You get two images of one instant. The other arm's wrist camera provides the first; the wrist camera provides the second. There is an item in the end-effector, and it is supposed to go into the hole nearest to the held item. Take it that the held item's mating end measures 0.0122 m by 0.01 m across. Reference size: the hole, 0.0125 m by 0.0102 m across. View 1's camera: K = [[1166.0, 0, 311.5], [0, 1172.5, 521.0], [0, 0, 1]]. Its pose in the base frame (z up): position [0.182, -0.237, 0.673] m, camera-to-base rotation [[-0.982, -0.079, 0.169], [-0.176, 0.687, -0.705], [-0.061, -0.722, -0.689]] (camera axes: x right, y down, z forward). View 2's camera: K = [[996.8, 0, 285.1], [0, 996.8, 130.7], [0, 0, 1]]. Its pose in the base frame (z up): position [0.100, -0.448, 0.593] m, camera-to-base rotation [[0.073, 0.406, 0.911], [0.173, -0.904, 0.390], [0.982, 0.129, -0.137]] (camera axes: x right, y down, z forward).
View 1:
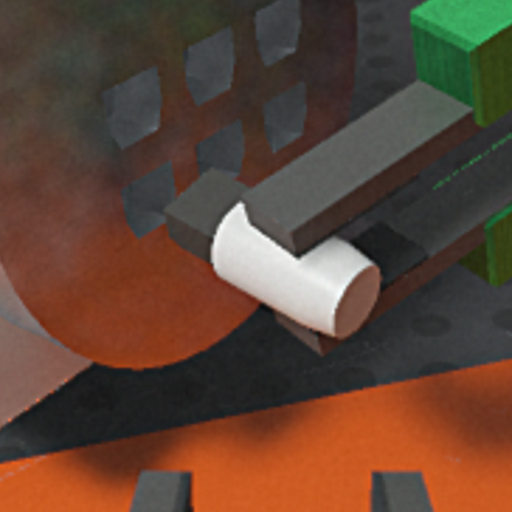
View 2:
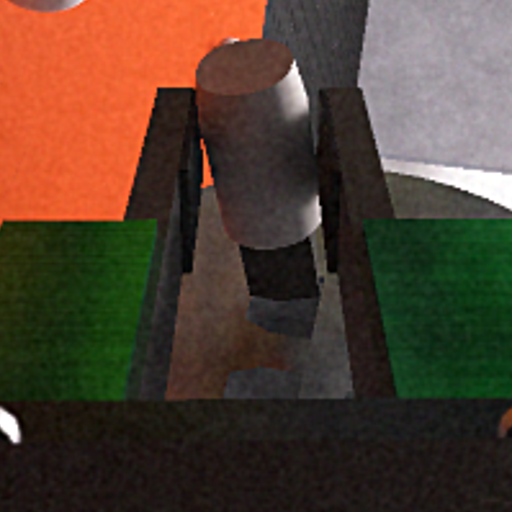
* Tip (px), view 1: (190, 210)
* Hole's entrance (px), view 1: (150, 202)
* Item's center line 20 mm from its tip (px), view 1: (281, 260)
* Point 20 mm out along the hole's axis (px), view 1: (238, 233)
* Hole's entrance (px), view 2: (284, 301)
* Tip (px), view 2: (284, 271)
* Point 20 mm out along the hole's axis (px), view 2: (286, 204)
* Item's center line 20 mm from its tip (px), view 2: (263, 163)
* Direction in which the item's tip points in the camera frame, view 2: [0.14, 0.80, 0.59]
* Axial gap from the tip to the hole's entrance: 8 mm
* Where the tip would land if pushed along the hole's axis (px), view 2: (283, 309)
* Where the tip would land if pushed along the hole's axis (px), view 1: (156, 197)
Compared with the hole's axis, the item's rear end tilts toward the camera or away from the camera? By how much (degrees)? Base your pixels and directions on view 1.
5° away
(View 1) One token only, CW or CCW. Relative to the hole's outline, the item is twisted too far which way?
CCW
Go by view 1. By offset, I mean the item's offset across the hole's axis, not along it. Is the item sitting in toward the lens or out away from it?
out
